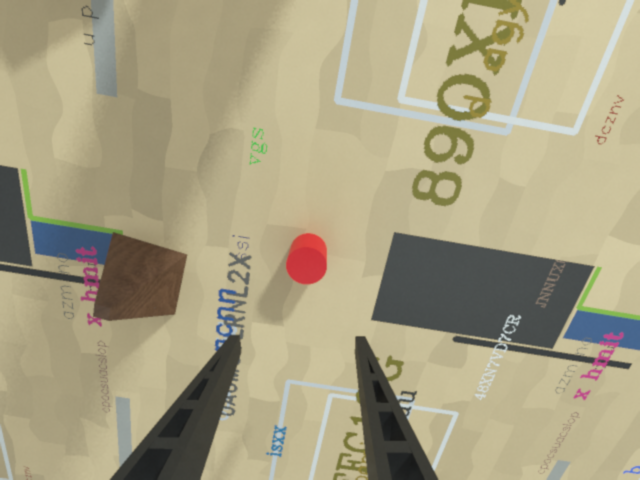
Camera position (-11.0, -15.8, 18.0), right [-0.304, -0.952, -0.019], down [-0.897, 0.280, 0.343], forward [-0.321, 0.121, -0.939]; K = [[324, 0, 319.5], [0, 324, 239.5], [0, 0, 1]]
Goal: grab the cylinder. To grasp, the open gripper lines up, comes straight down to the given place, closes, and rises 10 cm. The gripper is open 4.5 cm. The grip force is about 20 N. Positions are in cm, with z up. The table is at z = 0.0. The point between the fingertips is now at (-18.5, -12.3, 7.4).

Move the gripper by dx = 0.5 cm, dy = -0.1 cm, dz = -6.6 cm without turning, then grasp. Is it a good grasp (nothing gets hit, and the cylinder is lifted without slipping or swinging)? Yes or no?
Yes

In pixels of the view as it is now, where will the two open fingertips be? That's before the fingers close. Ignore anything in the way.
(267, 263) and (344, 264)

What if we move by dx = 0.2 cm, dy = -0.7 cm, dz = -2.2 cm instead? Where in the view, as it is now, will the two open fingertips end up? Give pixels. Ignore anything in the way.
(265, 304) and (364, 304)

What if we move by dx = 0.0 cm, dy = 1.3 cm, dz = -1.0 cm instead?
(219, 335) and (324, 336)

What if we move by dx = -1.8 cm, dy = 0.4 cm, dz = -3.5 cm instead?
(263, 328) and (351, 329)

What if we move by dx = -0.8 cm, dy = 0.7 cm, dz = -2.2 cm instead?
(245, 331) and (341, 332)

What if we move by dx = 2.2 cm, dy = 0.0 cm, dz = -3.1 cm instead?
(239, 263) and (336, 264)
